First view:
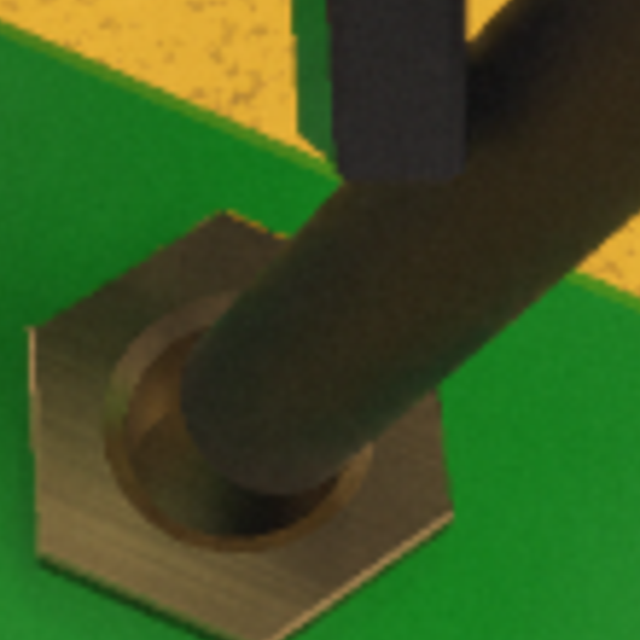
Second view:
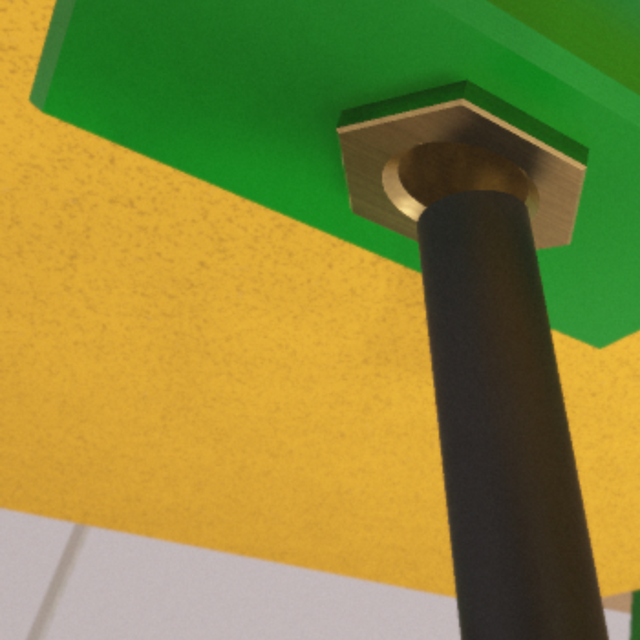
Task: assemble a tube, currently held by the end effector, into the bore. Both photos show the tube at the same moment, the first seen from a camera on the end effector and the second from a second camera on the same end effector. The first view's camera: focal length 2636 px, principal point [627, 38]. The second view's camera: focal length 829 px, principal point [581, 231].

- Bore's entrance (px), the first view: [240, 420]
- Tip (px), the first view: [272, 400]
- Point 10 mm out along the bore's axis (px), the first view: [245, 369]
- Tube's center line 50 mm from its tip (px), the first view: [596, 85]
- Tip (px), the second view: [473, 221]
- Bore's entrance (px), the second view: [461, 193]
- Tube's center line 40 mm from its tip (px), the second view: [529, 600]
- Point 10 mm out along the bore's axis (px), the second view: [445, 267]
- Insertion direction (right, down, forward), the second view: [0.09, -0.83, 0.56]
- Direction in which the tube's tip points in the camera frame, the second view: [-0.19, -0.85, 0.49]
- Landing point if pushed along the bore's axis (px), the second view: [478, 196]
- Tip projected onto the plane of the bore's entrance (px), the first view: [270, 418]
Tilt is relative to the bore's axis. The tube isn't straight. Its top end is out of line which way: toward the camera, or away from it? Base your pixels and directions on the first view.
away
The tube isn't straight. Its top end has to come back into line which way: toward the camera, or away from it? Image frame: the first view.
toward
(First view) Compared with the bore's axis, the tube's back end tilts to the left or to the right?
Right
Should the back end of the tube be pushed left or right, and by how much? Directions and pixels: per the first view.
Left, 17°
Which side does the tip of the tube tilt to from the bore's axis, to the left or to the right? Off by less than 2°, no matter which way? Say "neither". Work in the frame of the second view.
Left
